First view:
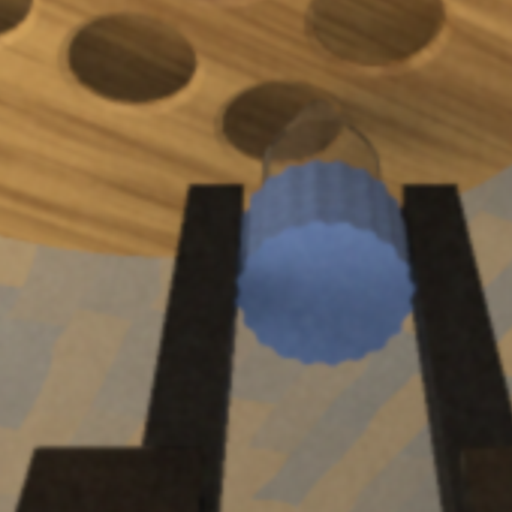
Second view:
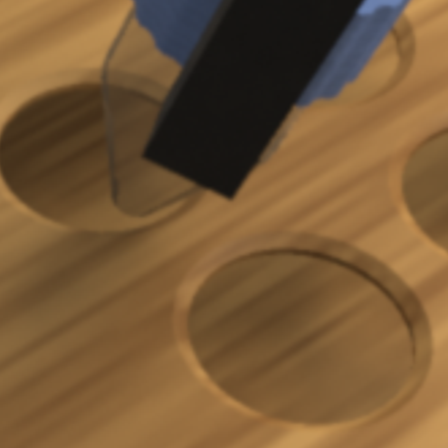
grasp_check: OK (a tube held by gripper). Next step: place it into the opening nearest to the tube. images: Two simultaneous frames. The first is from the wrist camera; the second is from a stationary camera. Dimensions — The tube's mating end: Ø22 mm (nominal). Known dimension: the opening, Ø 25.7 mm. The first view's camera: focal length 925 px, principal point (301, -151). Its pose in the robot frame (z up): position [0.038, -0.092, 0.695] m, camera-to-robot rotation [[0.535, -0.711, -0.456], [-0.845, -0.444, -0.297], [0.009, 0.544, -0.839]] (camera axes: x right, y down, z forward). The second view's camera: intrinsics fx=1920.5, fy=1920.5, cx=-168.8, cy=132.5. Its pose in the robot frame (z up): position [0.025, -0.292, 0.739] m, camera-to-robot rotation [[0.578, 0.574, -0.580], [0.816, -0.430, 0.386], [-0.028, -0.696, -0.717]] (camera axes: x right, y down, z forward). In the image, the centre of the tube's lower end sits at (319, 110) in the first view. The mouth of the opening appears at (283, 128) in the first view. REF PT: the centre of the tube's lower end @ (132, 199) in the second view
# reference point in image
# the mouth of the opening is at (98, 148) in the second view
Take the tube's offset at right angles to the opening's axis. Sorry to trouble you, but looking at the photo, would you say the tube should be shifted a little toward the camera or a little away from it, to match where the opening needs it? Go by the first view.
away
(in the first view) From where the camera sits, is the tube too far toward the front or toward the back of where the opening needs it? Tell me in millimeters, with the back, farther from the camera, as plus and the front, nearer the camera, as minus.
-6 mm
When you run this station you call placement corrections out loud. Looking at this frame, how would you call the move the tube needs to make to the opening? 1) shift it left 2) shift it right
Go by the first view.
1
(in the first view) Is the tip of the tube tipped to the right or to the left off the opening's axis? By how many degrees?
right, 0.4 degrees
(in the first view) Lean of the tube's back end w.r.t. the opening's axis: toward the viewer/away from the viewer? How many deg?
toward, 15.7 degrees
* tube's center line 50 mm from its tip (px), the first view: (325, 294)
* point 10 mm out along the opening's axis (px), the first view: (282, 168)
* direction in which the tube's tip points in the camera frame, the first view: [0.00, -0.30, 0.95]
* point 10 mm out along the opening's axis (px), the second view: (104, 91)
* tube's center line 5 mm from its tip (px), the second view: (147, 174)
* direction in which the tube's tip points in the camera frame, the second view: [-0.23, 0.61, 0.76]
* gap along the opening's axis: 0.1 cm
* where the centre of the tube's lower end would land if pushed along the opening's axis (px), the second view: (132, 204)
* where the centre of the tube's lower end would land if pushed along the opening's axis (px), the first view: (318, 107)
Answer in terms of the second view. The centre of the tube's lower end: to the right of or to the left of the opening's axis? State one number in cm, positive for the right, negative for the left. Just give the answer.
0.5
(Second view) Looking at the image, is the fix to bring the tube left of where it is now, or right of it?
The fix is to bring it left.
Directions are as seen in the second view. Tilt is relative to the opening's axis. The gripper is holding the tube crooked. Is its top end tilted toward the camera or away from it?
toward
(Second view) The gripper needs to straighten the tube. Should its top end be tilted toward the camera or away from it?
away
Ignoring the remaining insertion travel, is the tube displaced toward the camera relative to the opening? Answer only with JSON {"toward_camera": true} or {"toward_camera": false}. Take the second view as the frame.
{"toward_camera": true}
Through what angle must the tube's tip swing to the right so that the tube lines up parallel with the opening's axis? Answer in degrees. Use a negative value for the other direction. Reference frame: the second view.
15.4
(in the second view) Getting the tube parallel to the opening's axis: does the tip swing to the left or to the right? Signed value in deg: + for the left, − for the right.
-15.4
